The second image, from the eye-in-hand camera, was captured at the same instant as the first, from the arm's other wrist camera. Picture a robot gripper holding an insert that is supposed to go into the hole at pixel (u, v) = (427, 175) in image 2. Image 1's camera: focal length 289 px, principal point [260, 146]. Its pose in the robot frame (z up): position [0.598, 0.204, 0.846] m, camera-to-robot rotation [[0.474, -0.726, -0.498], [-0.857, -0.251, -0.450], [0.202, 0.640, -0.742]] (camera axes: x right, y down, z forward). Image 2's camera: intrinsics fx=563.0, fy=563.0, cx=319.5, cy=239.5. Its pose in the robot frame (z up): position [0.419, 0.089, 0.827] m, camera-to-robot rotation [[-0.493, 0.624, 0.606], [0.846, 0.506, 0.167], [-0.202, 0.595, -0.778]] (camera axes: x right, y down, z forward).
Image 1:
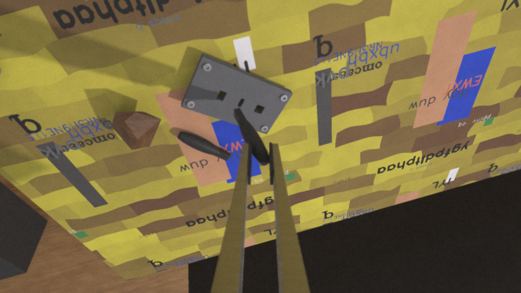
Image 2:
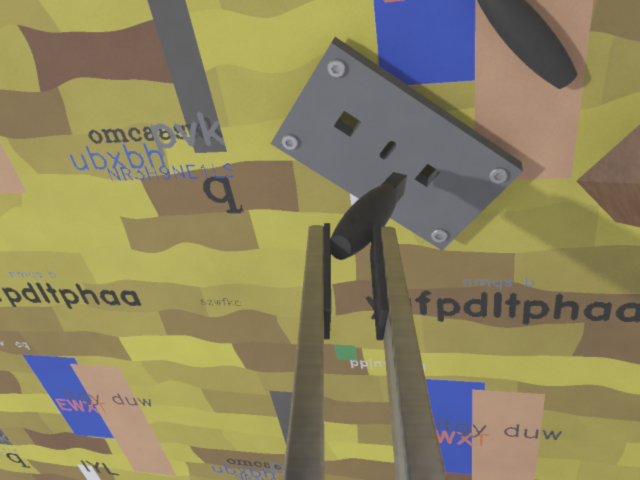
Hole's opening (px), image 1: [221, 95]
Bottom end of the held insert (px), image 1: [236, 111]
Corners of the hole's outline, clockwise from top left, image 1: [220, 90], [227, 92], [222, 101], [216, 98]
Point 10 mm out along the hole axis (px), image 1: [222, 102]
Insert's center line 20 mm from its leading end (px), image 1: [247, 130]
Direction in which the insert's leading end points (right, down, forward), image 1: [-0.42, -0.71, 0.57]
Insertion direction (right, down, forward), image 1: [-0.20, -0.64, 0.74]
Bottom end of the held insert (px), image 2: [399, 182]
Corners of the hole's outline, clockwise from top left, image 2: [427, 163], [440, 172], [426, 187], [414, 179]
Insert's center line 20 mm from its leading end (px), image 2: [378, 205]
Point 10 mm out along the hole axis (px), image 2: [425, 190]
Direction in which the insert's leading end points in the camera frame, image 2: [0.41, -0.41, 0.81]
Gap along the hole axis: 16 mm
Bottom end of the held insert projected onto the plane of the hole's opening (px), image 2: [403, 159]
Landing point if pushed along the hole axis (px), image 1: [233, 100]
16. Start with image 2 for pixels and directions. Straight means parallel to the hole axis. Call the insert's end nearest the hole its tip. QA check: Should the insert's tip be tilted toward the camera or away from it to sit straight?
The tip should be tilted 10° toward the camera.
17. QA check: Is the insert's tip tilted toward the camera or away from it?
The tip is tilted 10° away from the camera.
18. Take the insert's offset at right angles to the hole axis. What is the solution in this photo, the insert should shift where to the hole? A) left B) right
B
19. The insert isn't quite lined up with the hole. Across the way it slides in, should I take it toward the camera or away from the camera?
away
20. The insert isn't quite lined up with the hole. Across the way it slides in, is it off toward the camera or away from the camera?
toward
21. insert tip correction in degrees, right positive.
-13
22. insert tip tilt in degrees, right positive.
13
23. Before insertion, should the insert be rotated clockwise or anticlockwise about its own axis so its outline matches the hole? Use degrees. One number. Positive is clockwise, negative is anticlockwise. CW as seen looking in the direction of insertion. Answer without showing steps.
28
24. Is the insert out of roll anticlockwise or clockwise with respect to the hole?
Anticlockwise
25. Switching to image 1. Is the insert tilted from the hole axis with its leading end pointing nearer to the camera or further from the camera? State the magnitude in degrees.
11° nearer
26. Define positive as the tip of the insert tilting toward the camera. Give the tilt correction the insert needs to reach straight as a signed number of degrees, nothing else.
-11
